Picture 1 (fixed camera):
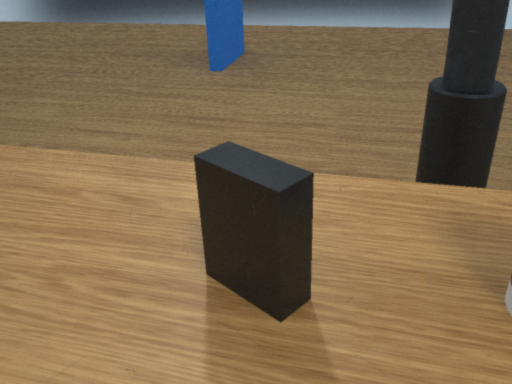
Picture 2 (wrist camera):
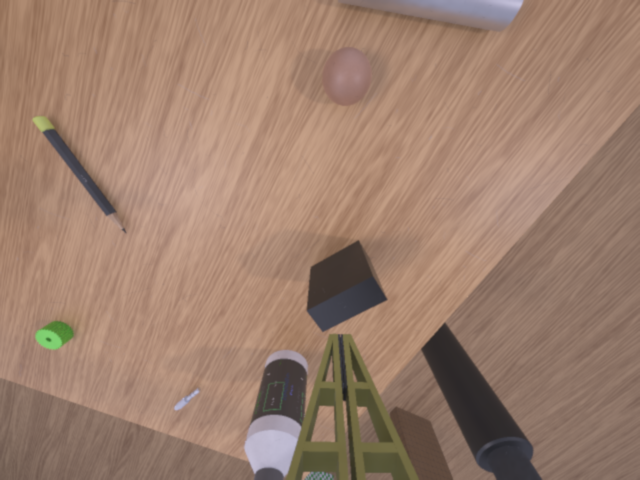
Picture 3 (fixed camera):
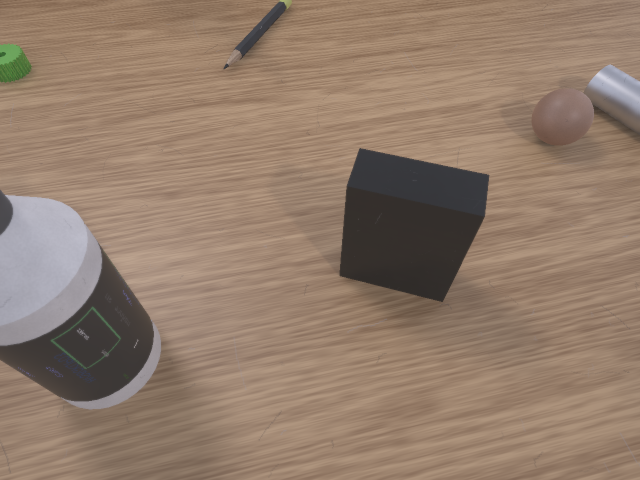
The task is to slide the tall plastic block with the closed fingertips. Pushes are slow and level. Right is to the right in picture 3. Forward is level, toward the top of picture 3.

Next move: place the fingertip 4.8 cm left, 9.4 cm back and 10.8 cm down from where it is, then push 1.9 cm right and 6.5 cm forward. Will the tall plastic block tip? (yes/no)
yes
